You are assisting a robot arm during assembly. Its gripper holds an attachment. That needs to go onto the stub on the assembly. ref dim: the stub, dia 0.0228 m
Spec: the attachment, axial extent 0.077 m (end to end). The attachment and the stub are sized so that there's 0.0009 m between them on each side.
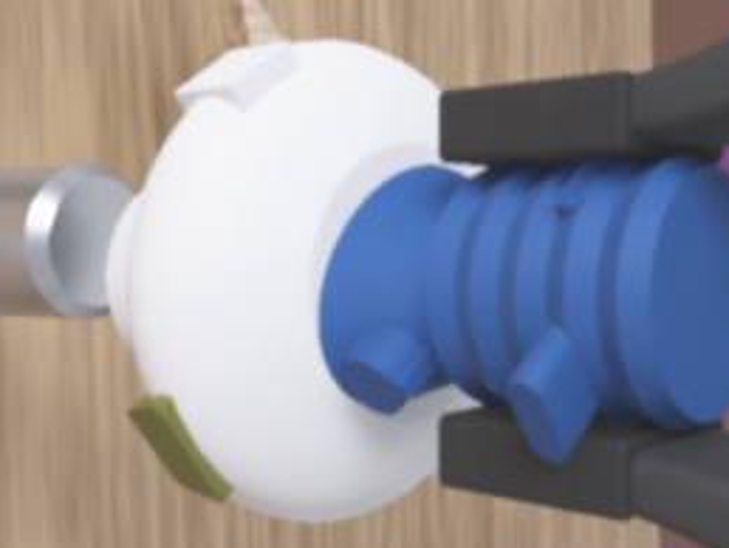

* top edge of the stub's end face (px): (103, 176)
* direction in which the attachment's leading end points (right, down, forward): [-0.79, 0.00, 0.62]
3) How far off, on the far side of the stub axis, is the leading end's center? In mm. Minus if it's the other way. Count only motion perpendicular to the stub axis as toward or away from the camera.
2.3
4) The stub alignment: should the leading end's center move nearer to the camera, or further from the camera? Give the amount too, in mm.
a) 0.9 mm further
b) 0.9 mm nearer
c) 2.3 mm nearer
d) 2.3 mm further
c
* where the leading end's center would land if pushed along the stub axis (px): (112, 272)
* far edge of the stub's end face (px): (149, 242)
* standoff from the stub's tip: 16.6 mm
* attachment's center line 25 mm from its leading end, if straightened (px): (351, 277)
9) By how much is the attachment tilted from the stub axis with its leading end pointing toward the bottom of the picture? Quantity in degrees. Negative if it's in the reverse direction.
0
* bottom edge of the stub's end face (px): (100, 306)
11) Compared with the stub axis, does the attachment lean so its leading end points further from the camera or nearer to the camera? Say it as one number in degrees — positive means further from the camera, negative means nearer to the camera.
12
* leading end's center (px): (201, 274)
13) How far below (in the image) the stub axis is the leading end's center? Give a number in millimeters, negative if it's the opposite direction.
4.5
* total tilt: 12°
